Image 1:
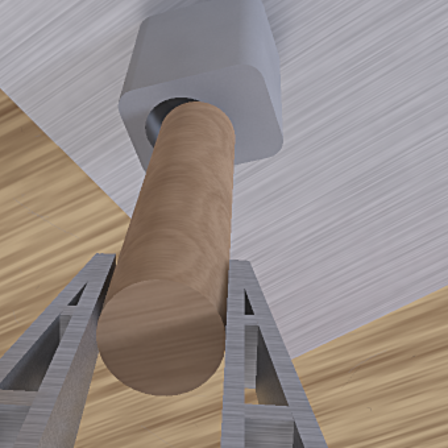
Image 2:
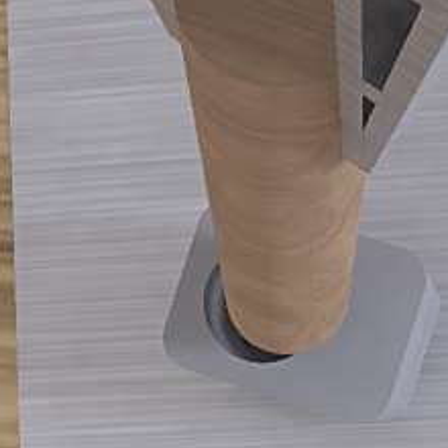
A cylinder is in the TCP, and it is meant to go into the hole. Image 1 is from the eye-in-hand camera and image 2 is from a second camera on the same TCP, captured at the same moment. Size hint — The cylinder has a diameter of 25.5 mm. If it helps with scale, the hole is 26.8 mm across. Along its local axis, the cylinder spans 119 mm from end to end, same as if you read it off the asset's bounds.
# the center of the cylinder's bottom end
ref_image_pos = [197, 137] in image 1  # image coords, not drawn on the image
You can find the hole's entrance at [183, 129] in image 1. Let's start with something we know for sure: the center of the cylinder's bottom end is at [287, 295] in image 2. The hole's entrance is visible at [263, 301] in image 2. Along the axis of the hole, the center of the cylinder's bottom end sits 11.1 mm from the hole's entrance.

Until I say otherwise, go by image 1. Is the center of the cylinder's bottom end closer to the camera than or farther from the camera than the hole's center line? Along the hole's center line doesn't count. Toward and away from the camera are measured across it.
closer

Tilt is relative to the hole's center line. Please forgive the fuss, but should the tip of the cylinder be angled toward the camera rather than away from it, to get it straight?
Yes

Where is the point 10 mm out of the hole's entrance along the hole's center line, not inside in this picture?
[180, 146]

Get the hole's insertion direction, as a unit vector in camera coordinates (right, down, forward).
[0.07, -0.48, 0.88]

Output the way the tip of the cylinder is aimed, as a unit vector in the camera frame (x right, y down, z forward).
[0.06, -0.23, 0.97]

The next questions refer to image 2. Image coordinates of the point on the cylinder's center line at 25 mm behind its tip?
[286, 255]

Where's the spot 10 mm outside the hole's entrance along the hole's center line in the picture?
[254, 297]

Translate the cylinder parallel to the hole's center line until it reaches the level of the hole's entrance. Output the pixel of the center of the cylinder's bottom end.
[296, 299]

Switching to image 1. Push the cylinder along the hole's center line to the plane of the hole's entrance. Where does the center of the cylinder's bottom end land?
[199, 119]
